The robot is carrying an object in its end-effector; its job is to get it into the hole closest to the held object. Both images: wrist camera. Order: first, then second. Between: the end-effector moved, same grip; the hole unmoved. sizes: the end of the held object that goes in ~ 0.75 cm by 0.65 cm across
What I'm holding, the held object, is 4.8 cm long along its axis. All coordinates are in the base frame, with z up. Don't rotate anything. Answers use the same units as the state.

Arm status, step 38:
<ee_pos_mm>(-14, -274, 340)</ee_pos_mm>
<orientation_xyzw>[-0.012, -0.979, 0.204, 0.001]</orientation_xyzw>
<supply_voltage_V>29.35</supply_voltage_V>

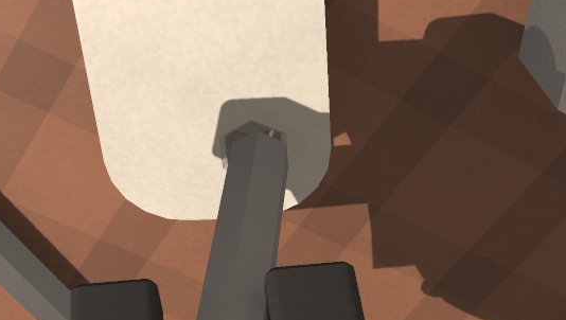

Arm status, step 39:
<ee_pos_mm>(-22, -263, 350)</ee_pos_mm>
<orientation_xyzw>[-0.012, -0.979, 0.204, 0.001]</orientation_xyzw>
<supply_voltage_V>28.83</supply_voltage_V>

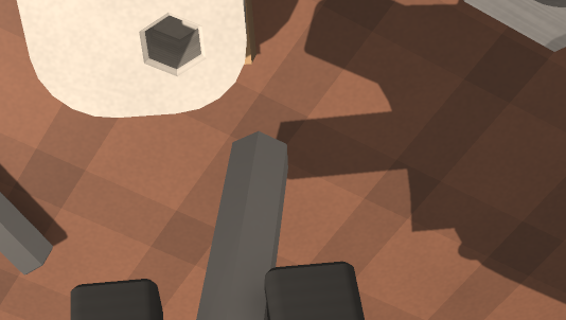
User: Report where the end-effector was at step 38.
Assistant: (-14, -274, 340)
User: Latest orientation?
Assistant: [-0.012, -0.979, 0.204, 0.001]
